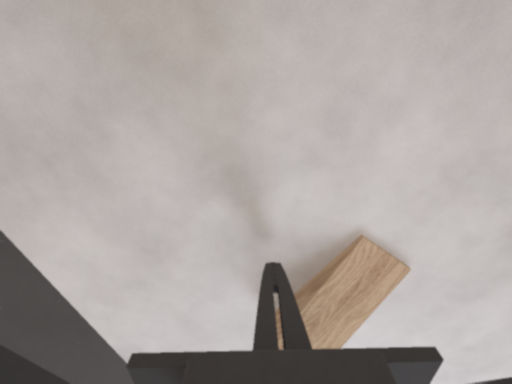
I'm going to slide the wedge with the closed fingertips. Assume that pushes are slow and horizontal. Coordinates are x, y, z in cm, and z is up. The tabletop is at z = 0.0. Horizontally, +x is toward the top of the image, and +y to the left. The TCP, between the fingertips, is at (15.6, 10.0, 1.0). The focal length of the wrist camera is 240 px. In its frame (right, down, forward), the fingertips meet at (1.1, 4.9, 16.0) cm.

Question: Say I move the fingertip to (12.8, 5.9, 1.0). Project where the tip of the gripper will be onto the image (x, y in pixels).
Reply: (328, 294)

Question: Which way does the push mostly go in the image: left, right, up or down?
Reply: right

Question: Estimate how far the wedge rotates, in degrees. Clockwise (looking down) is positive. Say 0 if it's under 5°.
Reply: 16
